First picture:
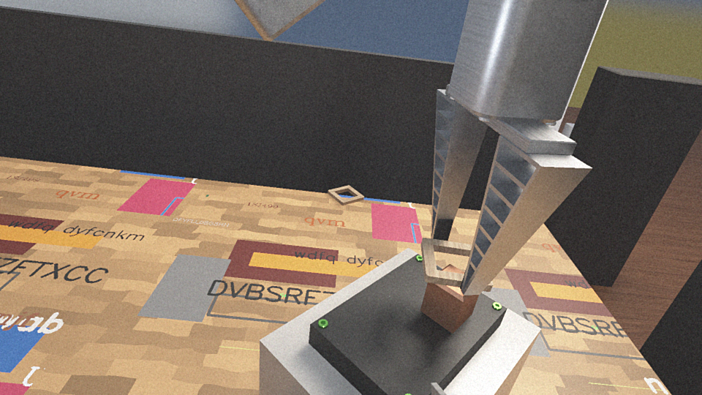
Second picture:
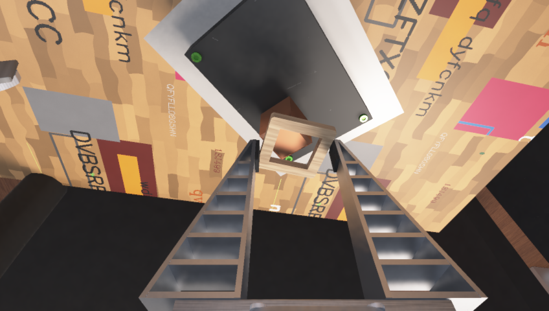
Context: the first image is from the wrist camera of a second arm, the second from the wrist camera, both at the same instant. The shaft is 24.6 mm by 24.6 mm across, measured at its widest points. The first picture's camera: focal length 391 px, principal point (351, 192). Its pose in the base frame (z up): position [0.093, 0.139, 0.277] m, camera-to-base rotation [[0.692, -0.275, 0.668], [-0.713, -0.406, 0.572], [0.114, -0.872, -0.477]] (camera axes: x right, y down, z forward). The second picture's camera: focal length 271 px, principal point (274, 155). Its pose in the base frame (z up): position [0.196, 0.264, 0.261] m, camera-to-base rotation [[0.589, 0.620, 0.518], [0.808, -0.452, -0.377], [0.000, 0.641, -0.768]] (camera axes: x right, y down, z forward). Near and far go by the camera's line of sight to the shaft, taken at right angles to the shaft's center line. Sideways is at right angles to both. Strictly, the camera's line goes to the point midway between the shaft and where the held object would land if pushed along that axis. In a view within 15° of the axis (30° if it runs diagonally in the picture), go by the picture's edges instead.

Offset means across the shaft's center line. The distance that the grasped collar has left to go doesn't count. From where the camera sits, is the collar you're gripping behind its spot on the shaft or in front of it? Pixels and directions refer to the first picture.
Behind
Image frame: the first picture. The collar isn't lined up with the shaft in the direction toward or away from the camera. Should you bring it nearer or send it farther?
Nearer
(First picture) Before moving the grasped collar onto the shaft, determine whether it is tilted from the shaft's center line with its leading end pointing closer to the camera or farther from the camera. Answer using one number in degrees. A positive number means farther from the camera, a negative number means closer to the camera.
0.0
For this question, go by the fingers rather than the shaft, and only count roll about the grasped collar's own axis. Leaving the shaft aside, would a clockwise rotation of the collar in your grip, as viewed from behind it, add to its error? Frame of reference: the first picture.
Yes
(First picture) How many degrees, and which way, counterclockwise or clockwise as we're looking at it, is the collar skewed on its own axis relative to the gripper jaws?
15.3 degrees clockwise
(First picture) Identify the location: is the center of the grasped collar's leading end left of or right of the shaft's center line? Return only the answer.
left
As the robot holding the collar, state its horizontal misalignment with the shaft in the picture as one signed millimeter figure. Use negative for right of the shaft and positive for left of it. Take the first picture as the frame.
+4.2 mm
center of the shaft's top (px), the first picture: (456, 279)
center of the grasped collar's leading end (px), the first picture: (453, 266)
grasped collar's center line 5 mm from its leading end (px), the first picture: (455, 260)
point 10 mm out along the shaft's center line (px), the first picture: (460, 266)
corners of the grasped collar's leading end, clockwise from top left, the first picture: (420, 243), (478, 252), (491, 292), (424, 282)
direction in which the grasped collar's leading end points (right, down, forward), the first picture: [-0.11, 0.87, 0.48]
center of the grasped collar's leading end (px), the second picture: (294, 145)
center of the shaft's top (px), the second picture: (286, 141)
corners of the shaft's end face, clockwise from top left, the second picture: (263, 138), (290, 122), (308, 144), (282, 158)
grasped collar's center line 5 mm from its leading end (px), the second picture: (294, 150)
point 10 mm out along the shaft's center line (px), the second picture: (286, 151)
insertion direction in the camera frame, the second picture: [0.00, -0.64, 0.77]
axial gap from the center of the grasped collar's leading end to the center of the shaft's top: 6.5 mm
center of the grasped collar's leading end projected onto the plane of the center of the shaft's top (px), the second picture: (293, 138)
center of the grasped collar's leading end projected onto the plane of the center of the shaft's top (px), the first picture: (450, 274)
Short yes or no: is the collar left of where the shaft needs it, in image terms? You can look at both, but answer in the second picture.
No
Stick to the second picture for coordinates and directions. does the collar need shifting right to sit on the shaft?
no
